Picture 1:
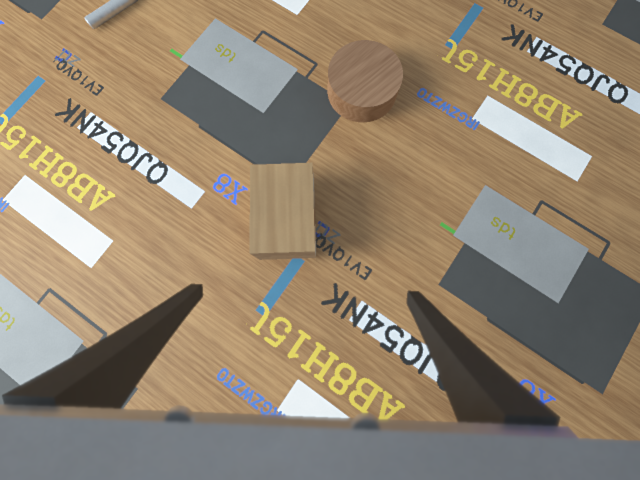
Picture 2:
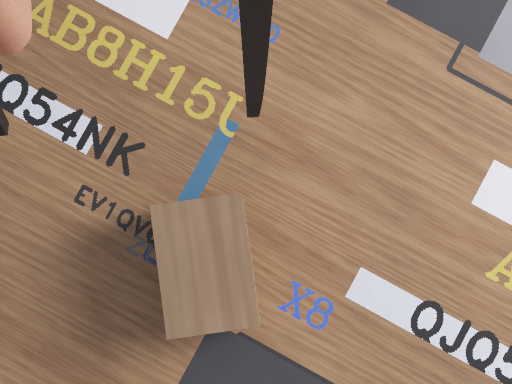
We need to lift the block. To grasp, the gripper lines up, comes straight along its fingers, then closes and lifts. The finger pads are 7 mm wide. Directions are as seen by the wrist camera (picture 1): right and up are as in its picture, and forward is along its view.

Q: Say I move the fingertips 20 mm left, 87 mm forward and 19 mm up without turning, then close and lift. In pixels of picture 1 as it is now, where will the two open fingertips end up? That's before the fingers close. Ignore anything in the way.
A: (219, 244) and (346, 248)

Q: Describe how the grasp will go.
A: It's held firmly, and lifts cleanly.

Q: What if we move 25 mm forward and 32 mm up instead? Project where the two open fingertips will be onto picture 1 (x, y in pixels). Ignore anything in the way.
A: (220, 221) and (393, 226)

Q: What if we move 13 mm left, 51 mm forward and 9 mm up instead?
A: (210, 262) and (361, 266)

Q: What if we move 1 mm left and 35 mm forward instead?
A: (224, 280) and (388, 285)
